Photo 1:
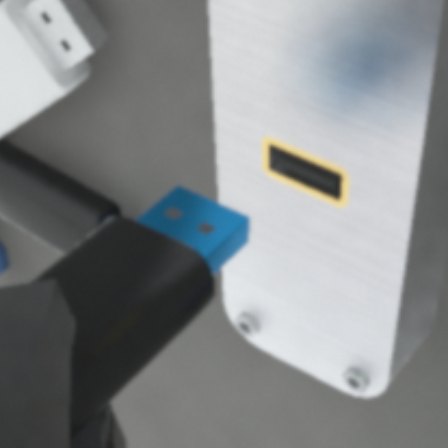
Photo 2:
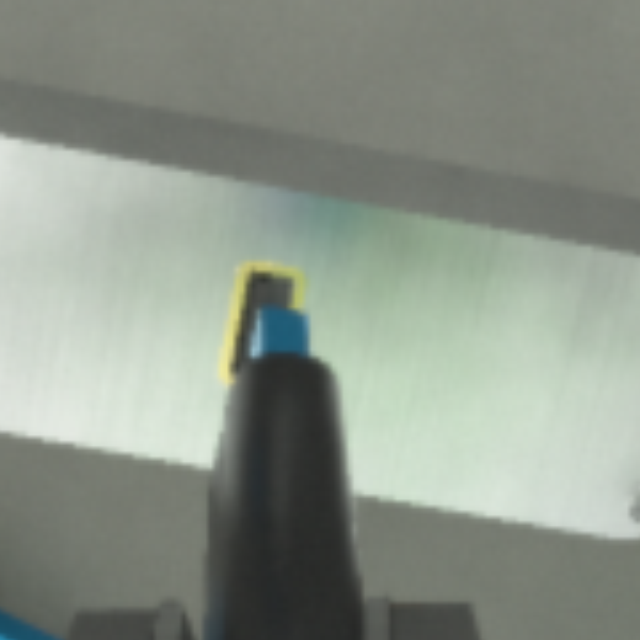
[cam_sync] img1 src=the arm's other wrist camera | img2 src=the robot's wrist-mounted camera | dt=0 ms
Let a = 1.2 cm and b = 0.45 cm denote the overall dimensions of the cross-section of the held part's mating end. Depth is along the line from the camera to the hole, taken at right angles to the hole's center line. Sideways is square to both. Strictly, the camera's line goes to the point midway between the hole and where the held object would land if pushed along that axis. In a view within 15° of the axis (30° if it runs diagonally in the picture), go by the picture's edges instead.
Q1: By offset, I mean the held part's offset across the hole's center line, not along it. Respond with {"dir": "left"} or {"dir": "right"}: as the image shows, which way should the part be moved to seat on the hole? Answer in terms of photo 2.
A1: {"dir": "left"}

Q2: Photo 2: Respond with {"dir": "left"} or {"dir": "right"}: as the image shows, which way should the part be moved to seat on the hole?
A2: {"dir": "left"}

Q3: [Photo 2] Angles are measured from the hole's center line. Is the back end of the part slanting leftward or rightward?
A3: It slants rightward.

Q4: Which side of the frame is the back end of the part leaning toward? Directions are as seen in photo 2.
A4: Right

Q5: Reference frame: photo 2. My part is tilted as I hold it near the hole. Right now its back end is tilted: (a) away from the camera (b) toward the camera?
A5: a

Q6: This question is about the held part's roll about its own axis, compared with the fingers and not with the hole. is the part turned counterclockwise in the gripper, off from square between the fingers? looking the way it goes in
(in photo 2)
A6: no

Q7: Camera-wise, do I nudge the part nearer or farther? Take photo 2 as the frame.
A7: farther

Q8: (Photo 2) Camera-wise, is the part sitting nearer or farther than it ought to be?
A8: nearer

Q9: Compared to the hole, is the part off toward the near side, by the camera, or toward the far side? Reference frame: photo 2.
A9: Toward the near side, 5 mm.
